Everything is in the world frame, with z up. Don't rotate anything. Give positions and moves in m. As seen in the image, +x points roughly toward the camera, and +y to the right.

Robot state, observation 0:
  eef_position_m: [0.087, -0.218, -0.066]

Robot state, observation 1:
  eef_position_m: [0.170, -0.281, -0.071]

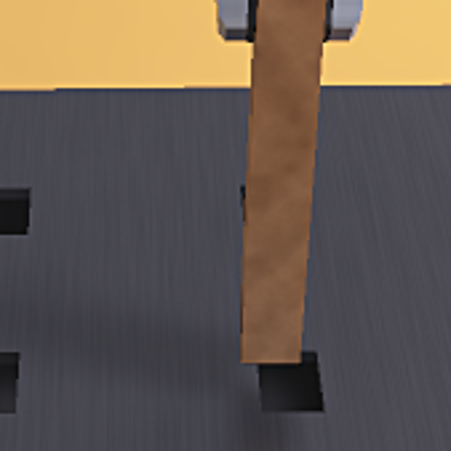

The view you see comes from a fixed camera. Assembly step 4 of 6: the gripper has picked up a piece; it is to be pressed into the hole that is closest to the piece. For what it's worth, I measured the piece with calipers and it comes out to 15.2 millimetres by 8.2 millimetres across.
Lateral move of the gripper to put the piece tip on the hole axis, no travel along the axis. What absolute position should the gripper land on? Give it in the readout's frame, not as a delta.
[0.171, -0.278, -0.071]

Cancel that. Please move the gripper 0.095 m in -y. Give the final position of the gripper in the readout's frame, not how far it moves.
[0.170, -0.376, -0.071]
